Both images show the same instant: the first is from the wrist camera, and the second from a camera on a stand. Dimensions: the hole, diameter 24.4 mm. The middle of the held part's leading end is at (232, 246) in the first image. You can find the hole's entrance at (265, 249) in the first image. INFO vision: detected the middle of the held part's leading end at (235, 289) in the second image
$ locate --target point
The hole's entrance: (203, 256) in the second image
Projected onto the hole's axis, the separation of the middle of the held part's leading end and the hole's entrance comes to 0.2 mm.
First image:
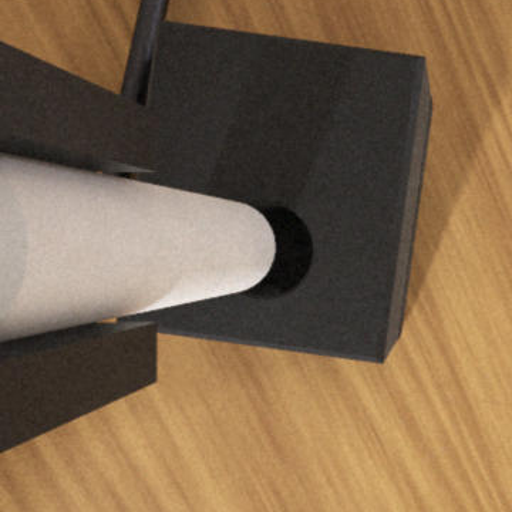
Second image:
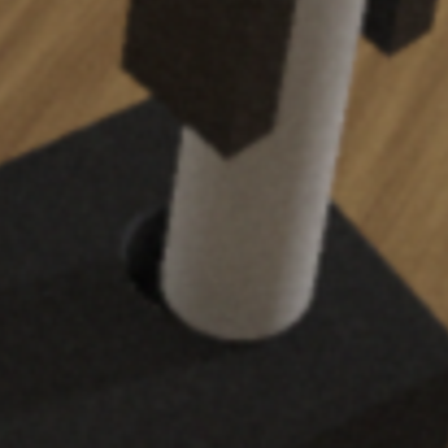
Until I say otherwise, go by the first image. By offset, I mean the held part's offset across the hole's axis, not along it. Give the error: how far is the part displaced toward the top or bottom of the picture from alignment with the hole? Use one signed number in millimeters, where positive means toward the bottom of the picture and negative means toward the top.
-1 mm

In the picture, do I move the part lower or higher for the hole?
Move it lower in the picture.

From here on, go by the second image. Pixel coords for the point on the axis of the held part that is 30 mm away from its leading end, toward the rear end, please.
(257, 159)

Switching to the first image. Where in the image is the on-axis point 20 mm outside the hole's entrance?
(233, 250)

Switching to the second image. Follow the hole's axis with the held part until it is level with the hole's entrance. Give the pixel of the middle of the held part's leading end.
(235, 290)

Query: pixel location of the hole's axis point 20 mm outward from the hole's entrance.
(216, 170)

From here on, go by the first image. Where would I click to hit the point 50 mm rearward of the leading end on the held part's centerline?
(105, 247)

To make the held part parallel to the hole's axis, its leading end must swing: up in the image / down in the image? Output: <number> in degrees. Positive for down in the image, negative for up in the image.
0.0

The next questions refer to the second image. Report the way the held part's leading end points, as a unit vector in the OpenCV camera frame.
[-0.20, 0.79, 0.58]

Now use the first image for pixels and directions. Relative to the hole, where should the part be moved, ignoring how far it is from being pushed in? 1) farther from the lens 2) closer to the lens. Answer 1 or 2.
2

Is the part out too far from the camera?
Yes

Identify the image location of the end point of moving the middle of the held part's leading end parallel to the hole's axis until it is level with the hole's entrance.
(233, 246)
